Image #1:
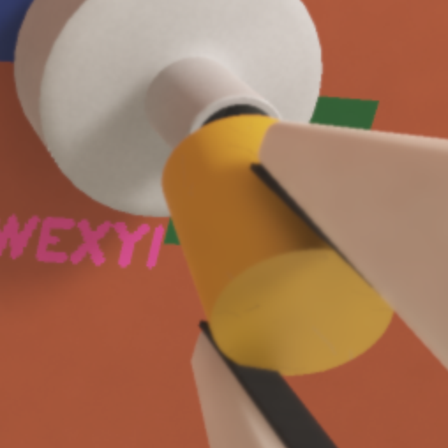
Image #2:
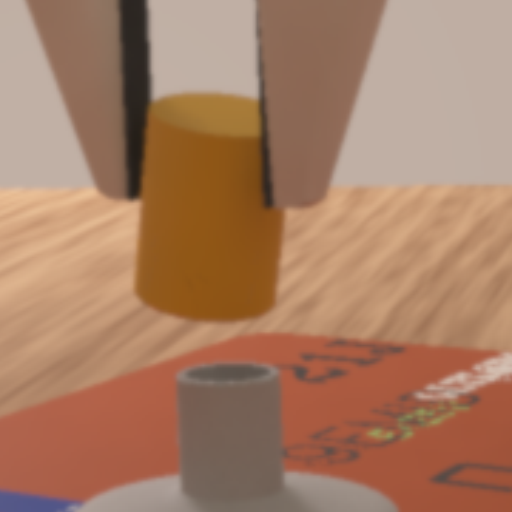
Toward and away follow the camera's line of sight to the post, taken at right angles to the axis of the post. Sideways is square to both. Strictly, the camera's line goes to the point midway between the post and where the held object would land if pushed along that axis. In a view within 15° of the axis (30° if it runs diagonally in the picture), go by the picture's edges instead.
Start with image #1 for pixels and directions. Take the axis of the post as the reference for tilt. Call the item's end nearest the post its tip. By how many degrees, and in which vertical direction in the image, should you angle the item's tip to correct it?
13° down

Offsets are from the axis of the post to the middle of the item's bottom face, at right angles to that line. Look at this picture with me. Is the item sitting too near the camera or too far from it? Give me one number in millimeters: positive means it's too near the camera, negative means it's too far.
+4 mm

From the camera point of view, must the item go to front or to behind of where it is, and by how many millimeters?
To behind, 4 mm
